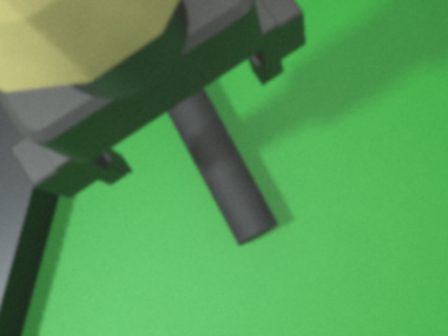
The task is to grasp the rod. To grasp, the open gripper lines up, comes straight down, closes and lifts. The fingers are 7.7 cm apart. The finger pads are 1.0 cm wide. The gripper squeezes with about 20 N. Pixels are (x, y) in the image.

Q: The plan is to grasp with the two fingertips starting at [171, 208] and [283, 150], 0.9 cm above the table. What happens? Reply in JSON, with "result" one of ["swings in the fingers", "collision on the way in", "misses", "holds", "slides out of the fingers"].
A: {"result": "holds"}
